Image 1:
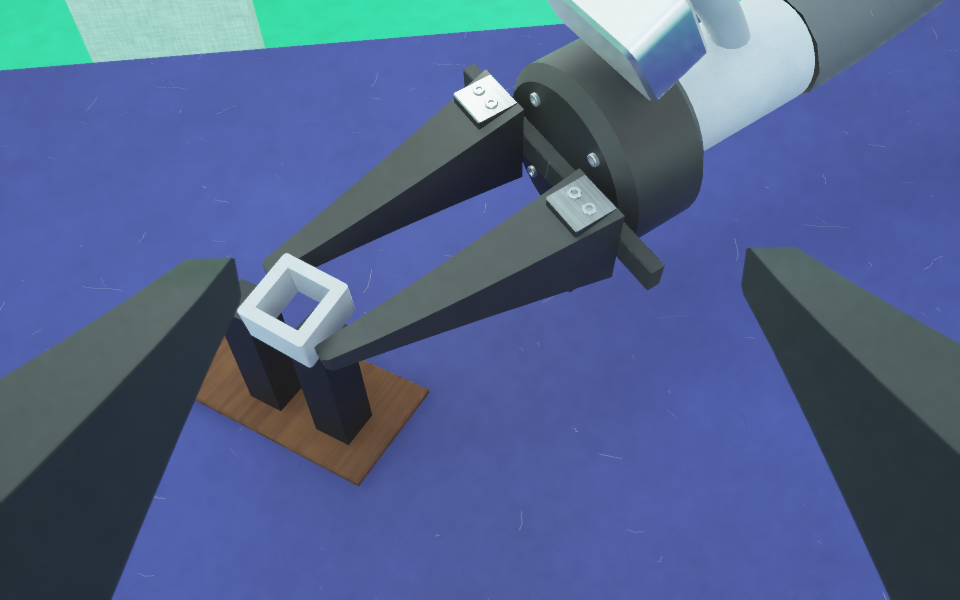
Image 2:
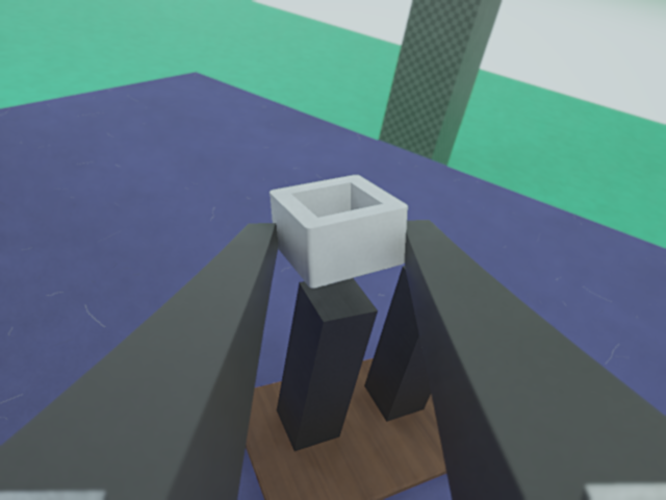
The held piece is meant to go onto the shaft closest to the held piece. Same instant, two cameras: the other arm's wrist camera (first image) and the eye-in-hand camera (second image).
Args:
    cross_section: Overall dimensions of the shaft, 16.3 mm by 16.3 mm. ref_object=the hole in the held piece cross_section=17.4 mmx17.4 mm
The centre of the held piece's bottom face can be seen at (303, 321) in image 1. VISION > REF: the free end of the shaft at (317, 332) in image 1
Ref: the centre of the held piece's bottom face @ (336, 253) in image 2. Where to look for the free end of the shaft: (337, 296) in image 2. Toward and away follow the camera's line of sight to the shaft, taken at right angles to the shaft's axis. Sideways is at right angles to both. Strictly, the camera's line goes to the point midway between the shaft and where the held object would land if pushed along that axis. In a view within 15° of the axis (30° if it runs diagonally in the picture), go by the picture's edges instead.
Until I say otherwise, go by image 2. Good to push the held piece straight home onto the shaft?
Not yet. Tilt the held piece's top 12 degrees right and 5 degrees to the near side, pivoting on its leading end. Move the held piece 2.8 mm right and 3.6 mm to the near side. Then push it straight on.

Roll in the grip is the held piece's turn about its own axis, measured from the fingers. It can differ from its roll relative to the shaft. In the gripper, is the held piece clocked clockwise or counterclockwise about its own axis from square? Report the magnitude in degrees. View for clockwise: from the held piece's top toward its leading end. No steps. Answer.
26 degrees counterclockwise
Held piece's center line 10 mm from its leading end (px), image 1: (296, 306)
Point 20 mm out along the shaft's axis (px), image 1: (305, 294)
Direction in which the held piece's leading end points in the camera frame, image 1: [0.03, 0.50, 0.87]
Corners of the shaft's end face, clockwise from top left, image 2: (298, 282), (350, 273), (378, 310), (323, 321)
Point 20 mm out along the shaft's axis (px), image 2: (352, 234)
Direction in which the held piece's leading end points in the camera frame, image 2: [0.02, 0.88, 0.47]
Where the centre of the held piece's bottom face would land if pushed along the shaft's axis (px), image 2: (329, 285)
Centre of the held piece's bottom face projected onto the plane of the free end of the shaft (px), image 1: (309, 341)

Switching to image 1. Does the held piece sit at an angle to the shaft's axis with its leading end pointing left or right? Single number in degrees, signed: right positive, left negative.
4

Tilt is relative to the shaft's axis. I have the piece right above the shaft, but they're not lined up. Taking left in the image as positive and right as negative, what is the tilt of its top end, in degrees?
4°
